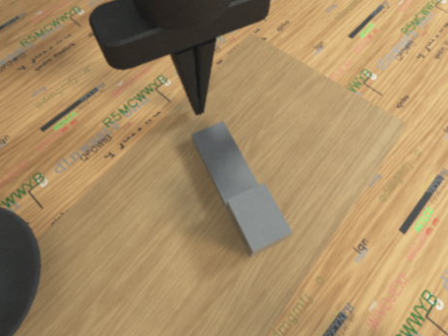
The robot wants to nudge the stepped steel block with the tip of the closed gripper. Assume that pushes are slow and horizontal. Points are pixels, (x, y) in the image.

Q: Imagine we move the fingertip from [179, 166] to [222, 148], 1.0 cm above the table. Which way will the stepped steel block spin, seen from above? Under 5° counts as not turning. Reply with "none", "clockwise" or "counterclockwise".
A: clockwise
